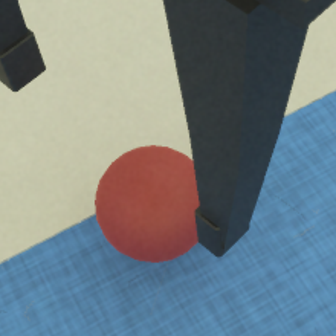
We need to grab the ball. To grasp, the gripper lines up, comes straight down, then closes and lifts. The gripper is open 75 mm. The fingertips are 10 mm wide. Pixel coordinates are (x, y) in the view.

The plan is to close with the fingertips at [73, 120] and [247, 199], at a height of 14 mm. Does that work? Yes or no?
No
